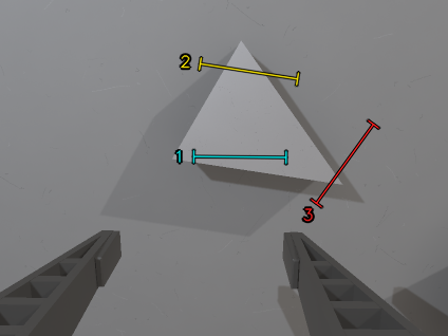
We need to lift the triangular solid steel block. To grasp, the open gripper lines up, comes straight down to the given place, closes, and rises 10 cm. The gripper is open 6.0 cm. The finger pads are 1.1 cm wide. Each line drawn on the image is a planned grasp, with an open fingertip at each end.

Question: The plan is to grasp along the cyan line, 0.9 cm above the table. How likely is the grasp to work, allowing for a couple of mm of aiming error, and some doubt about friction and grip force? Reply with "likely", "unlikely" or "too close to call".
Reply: unlikely
